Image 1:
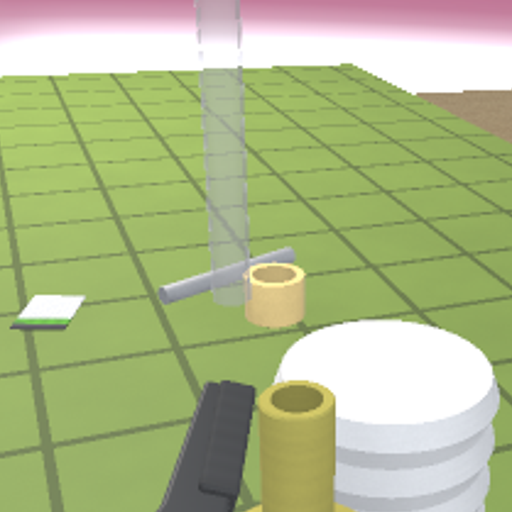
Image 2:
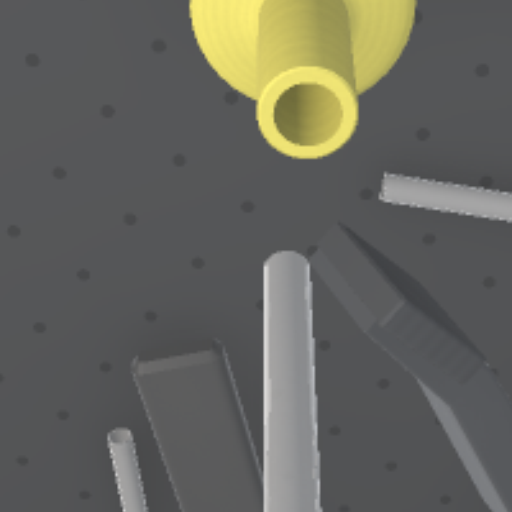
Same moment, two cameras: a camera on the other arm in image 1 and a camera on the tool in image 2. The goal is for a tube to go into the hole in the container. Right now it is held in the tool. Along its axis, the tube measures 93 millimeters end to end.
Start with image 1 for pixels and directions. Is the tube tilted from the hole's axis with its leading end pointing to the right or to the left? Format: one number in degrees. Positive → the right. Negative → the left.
0

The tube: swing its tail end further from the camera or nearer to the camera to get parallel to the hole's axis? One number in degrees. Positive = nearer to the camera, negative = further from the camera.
0

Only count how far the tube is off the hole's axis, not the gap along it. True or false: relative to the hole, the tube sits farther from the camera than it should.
False

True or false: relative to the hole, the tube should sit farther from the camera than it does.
True

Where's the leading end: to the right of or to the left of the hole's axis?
Left
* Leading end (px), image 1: (232, 297)
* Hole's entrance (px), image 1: (297, 398)
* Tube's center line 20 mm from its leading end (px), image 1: (226, 179)
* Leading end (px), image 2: (286, 270)
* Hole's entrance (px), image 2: (307, 114)
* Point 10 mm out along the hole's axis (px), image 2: (309, 149)
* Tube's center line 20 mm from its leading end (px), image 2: (288, 359)
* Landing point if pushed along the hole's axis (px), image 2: (285, 185)
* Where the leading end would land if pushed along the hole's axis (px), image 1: (237, 414)

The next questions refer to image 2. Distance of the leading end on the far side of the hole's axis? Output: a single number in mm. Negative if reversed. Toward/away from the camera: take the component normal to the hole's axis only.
+11.0

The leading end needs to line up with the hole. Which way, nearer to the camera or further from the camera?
Nearer

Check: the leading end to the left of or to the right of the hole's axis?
Left

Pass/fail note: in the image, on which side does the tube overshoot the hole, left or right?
Left
